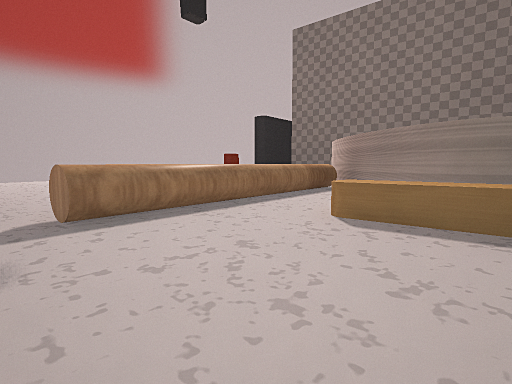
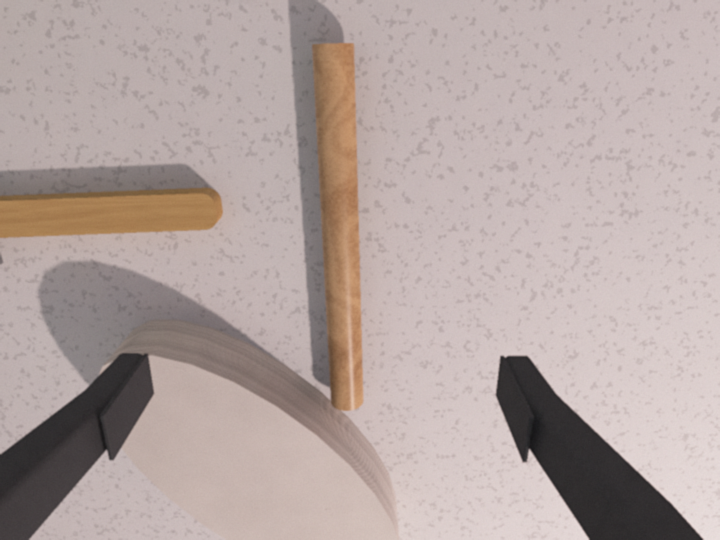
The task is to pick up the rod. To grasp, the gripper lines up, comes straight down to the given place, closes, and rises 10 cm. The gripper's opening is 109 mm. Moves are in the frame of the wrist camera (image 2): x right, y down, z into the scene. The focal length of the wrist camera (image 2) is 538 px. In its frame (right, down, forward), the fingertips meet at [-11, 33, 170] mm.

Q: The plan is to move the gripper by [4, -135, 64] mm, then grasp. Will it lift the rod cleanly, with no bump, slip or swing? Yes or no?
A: Yes

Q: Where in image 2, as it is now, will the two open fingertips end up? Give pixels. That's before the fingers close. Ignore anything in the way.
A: [218, 34] and [469, 36]

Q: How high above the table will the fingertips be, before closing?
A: 5 mm
